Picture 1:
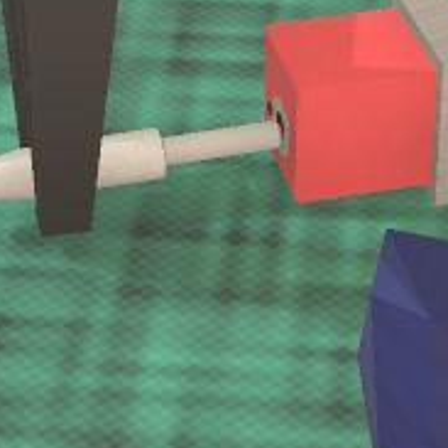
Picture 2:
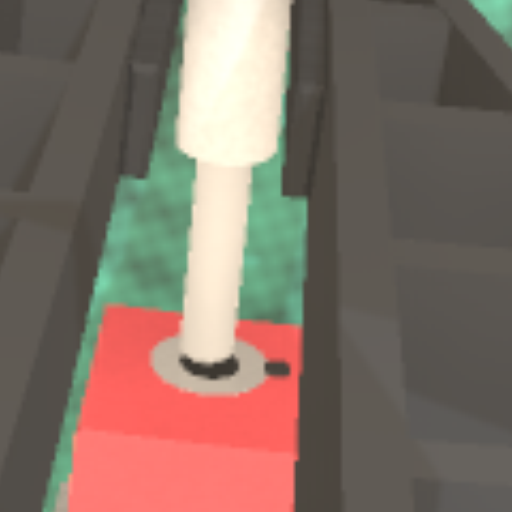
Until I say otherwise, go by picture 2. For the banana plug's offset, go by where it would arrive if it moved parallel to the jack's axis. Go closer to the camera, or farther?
Closer.

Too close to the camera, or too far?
Too far.
